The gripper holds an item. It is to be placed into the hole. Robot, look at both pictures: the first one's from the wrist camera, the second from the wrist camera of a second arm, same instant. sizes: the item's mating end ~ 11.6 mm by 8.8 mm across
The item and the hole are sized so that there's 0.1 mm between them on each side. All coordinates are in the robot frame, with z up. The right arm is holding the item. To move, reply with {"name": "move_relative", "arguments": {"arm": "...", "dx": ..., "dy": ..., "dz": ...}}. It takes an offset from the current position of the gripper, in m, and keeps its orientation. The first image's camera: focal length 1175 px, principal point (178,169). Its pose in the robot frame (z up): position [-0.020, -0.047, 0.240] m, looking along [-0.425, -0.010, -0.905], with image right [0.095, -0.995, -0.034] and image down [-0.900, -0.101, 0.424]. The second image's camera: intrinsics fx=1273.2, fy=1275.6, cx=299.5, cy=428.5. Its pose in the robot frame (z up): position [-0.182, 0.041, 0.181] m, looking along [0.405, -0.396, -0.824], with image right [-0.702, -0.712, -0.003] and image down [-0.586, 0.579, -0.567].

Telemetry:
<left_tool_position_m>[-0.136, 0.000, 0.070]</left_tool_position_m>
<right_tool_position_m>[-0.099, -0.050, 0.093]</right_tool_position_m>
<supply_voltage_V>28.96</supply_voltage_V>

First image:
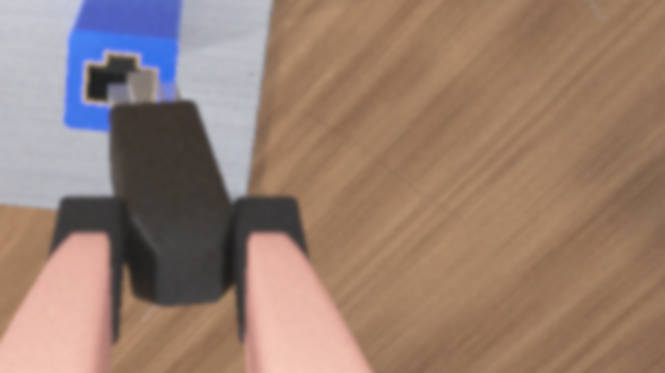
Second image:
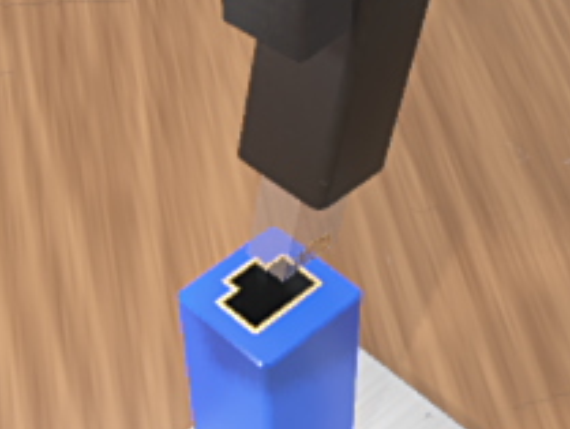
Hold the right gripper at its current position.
{"name": "move_relative", "arguments": {"arm": "right", "dx": 0.000, "dy": 0.000, "dz": 0.000}}
